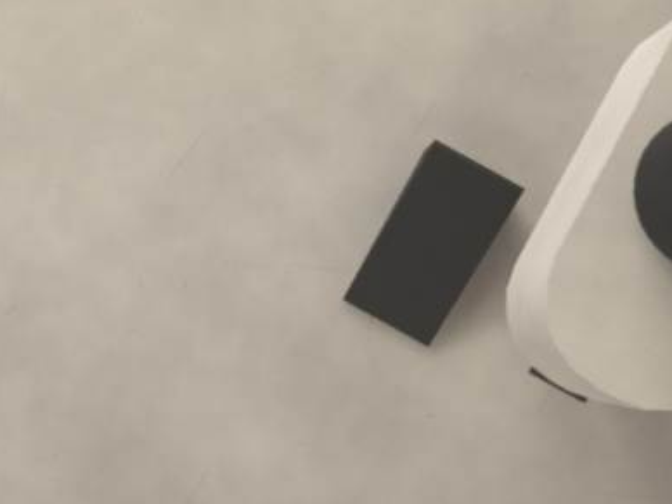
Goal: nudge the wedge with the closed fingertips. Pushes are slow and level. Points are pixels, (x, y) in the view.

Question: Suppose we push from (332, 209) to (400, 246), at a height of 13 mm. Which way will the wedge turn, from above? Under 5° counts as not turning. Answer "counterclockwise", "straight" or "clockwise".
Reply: counterclockwise
